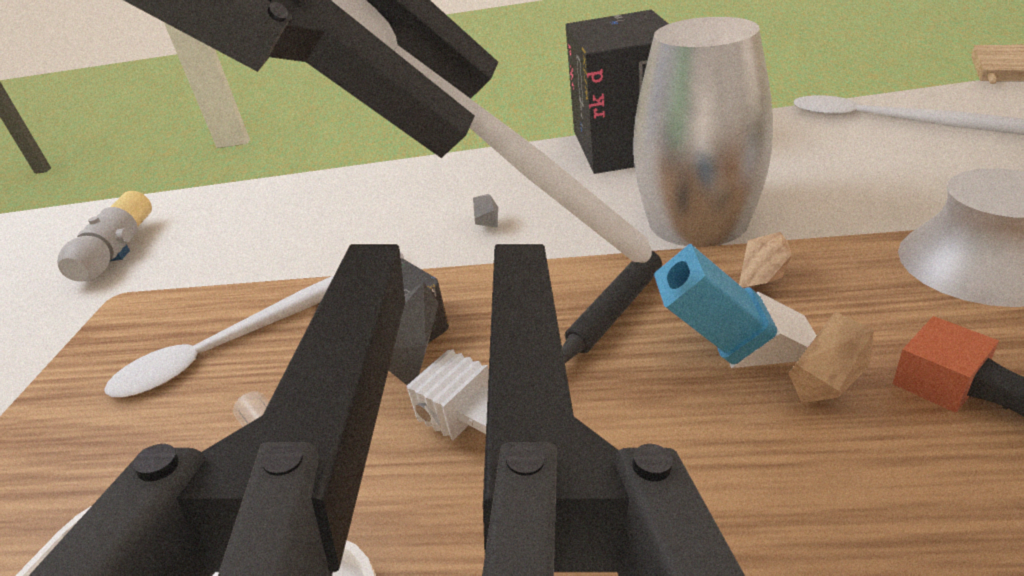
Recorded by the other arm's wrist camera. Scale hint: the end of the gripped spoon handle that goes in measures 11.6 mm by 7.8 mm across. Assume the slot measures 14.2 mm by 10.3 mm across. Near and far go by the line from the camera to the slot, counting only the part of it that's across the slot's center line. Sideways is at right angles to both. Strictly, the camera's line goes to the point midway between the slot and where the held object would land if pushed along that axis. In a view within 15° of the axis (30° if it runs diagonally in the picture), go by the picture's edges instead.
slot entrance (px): [678, 274]
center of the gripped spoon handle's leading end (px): [646, 255]
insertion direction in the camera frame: [0.76, 0.53, 0.39]
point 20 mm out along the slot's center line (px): [643, 246]
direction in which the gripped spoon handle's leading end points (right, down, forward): [0.76, 0.53, 0.39]
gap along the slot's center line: 19.3 mm
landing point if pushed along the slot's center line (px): [680, 282]

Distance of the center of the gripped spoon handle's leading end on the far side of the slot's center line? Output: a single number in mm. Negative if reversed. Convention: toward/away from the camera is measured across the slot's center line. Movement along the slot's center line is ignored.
-4.9

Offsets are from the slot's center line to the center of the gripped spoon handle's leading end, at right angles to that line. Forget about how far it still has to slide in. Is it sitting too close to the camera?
Yes

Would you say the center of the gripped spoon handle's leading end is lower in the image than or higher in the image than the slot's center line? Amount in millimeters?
lower, 1.6 mm

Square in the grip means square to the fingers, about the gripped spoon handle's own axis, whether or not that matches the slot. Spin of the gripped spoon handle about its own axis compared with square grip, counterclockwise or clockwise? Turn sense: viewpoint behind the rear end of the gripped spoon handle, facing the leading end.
counterclockwise

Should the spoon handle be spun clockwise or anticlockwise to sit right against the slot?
anticlockwise

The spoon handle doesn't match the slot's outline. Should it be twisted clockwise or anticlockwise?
anticlockwise

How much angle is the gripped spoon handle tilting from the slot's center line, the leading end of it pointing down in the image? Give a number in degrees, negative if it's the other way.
0

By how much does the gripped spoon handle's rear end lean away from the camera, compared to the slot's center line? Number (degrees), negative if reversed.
0
